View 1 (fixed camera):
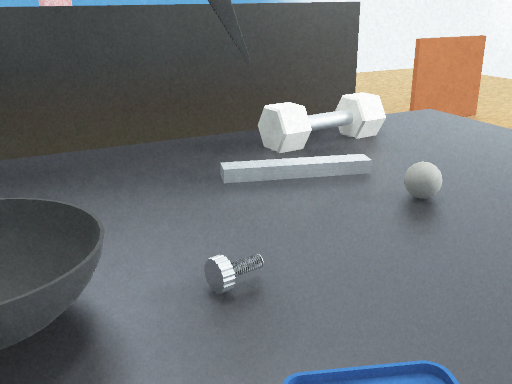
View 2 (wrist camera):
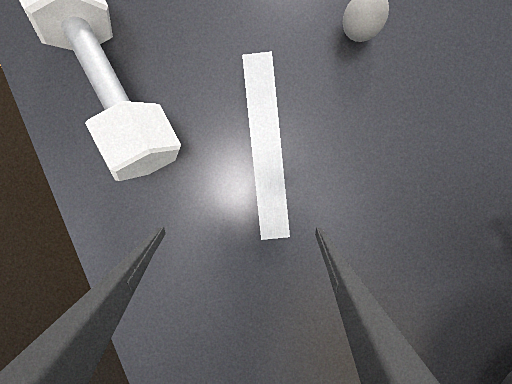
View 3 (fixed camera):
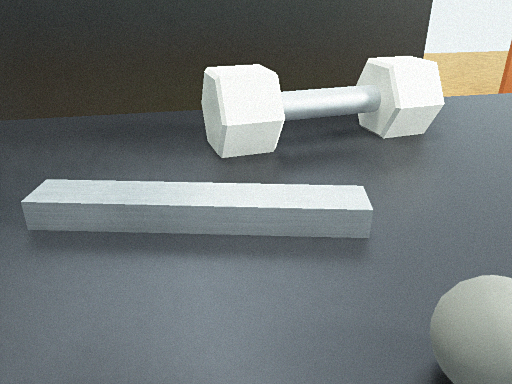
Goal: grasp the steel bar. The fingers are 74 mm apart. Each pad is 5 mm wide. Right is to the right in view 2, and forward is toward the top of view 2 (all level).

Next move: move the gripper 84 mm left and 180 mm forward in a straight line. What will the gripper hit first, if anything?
Nothing
